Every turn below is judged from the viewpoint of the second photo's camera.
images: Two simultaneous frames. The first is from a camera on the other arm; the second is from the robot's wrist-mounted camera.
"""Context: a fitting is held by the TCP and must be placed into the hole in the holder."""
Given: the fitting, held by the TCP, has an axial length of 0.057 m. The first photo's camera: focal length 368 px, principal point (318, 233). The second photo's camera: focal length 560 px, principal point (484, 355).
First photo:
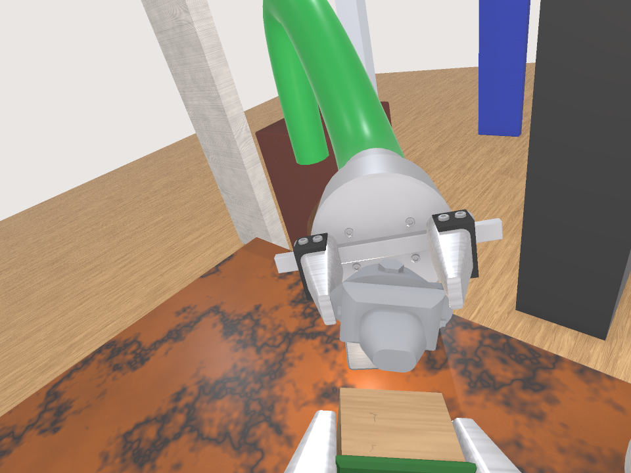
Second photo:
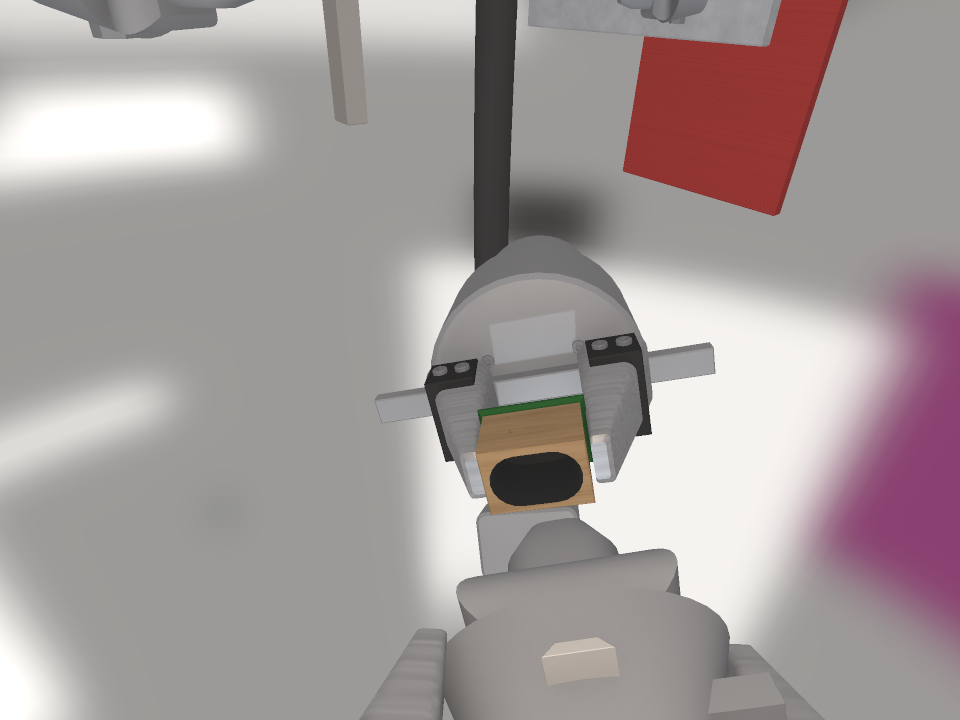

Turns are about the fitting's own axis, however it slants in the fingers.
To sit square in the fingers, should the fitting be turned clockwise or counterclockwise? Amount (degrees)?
Clockwise, 14 degrees

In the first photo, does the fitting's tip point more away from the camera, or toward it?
Toward
